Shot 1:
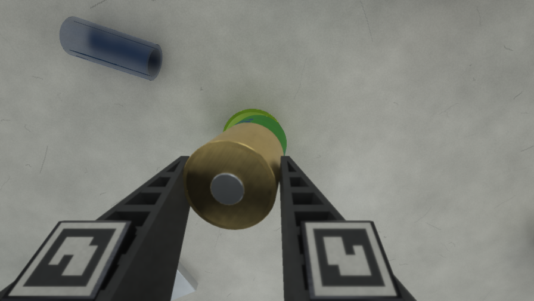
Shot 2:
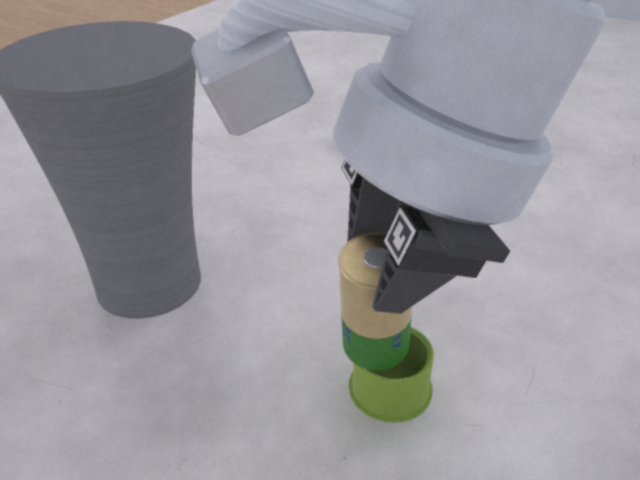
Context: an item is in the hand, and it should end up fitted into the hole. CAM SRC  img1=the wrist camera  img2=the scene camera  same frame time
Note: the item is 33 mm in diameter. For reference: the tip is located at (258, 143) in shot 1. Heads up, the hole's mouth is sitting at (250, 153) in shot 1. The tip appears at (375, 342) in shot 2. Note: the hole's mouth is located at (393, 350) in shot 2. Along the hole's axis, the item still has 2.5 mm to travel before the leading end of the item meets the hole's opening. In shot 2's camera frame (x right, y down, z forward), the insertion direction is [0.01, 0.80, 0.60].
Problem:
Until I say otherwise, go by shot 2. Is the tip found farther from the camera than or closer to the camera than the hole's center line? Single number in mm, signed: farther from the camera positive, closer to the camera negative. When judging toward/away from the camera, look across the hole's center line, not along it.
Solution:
1.7
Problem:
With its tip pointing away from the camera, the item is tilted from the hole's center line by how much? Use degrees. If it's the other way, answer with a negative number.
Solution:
9
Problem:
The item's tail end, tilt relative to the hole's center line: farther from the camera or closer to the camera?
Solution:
Closer
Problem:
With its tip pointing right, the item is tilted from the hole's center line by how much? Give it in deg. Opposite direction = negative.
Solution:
1
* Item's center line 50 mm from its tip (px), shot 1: (236, 175)
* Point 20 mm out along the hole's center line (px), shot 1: (247, 168)
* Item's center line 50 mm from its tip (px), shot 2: (376, 275)
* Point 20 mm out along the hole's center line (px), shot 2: (396, 320)
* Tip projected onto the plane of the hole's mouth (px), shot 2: (375, 345)
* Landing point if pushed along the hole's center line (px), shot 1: (258, 141)
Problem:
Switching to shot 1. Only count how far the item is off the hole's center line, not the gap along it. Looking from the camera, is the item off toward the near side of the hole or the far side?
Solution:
Near side
